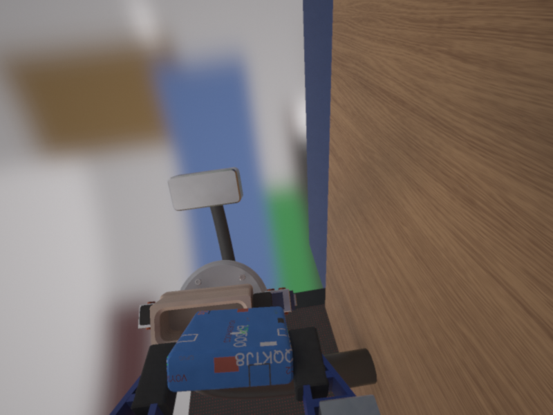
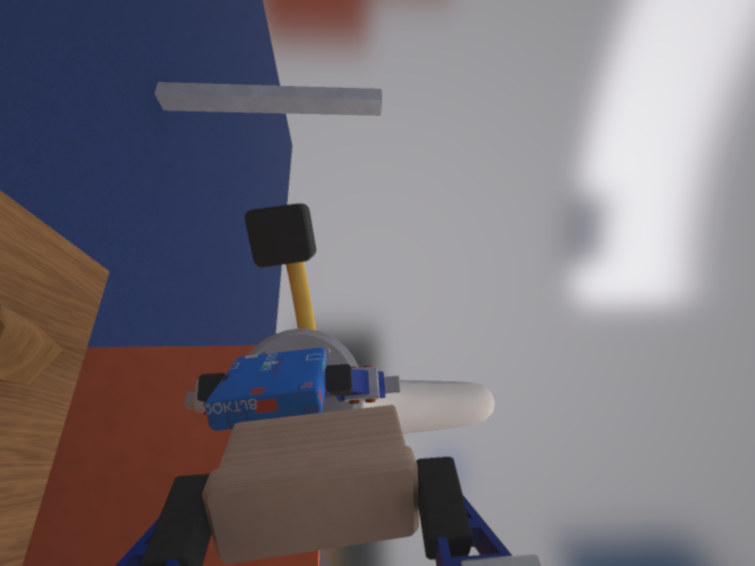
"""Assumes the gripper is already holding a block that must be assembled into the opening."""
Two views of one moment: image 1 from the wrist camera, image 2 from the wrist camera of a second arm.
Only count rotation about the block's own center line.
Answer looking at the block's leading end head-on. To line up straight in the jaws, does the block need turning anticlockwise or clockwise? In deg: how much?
3 degrees clockwise
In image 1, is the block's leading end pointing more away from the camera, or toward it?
away
